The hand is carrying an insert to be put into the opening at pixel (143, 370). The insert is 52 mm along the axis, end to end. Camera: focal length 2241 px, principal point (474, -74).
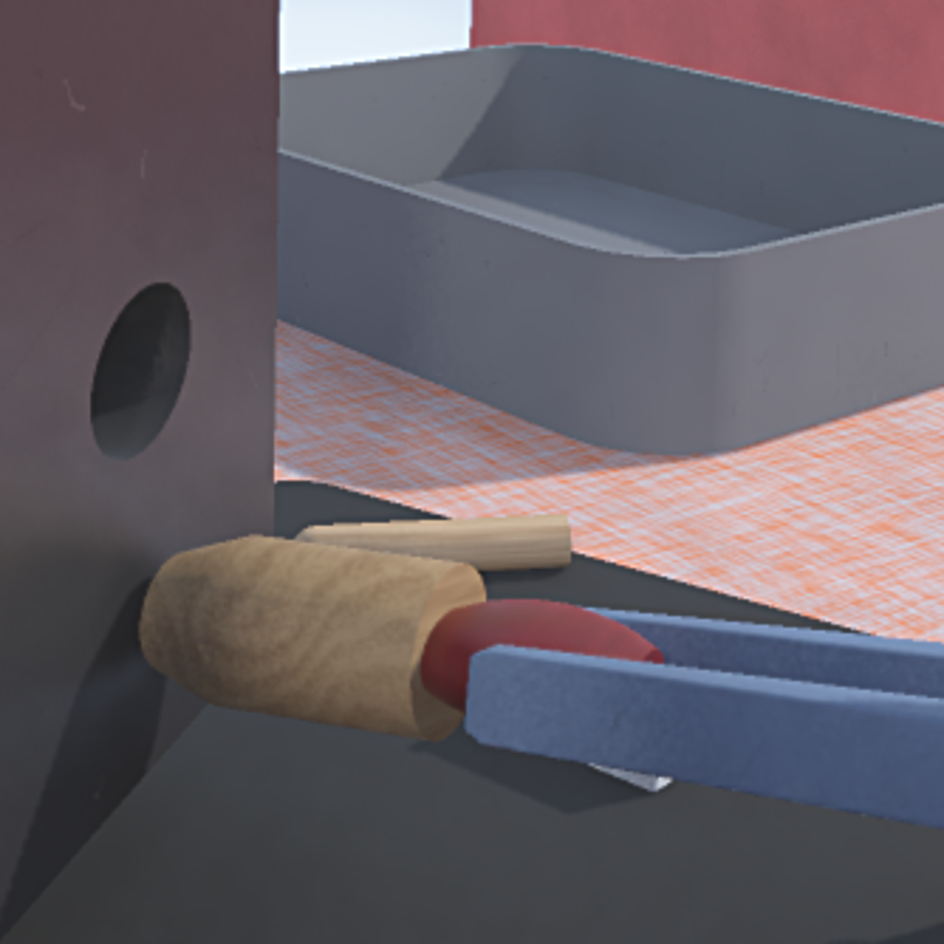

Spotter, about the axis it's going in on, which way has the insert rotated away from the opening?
Clockwise
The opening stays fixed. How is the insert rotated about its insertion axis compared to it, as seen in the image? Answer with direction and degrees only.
clockwise 16.3 degrees
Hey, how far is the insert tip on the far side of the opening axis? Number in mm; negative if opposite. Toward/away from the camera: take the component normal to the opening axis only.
13
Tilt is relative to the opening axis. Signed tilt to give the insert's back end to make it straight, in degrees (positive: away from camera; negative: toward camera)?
+2.6°
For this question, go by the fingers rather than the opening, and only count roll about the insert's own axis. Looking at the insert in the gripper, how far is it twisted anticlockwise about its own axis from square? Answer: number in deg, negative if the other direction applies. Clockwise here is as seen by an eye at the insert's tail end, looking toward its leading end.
0.0
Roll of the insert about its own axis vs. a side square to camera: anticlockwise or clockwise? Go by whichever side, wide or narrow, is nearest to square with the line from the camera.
anticlockwise
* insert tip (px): (176, 610)
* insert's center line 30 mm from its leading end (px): (439, 649)
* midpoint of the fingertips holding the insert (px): (513, 667)
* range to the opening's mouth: 24.4 cm
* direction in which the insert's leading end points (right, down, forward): [-0.95, -0.04, 0.31]
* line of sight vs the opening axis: 67.2 degrees
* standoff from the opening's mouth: 3 mm
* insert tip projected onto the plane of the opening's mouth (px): (153, 607)
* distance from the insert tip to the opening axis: 28 mm
